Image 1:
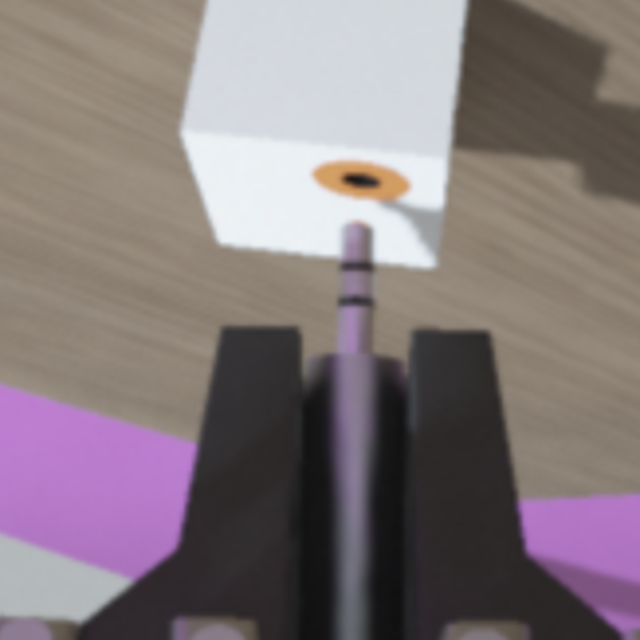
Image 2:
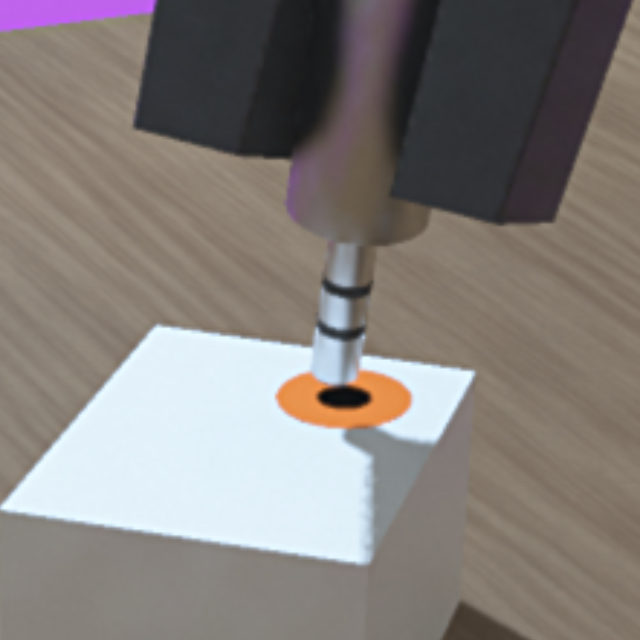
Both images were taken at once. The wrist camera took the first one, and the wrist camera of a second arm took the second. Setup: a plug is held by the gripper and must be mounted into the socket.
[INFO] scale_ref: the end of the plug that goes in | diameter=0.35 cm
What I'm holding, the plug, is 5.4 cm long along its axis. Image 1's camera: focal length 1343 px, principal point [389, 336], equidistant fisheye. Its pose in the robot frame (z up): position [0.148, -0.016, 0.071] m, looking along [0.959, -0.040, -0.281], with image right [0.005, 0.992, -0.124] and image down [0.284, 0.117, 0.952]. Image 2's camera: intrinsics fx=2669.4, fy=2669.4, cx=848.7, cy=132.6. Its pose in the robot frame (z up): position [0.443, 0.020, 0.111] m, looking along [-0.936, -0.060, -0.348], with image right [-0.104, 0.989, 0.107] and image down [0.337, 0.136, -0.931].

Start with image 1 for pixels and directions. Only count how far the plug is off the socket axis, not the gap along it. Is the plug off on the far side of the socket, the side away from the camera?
Yes
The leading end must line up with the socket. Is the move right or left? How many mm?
left, 0.3 mm
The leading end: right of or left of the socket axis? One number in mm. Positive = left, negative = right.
-0.3
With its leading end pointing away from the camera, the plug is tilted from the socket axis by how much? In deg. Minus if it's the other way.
-4.5
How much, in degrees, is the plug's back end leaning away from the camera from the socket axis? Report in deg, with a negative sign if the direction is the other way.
4.5
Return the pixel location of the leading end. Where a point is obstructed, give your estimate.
[357, 224]
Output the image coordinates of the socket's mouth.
[361, 180]
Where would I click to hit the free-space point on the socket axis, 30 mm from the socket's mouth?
[318, 481]
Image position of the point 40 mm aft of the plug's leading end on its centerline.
[350, 632]
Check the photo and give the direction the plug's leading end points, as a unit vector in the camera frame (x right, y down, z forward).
[0.01, -0.98, 0.20]
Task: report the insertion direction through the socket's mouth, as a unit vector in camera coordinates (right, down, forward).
[0.12, -0.95, 0.28]
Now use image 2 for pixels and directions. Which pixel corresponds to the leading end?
[333, 376]
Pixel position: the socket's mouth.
[344, 398]
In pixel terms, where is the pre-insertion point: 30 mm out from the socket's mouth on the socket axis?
[362, 14]
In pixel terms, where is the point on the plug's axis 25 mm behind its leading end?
[378, 70]
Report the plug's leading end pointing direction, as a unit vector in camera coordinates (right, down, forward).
[-0.21, 0.88, 0.43]
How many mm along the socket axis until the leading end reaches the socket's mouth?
3.3 mm
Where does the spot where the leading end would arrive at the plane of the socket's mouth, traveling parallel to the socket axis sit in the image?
[331, 417]
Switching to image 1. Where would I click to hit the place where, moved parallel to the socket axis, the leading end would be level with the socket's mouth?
[362, 193]
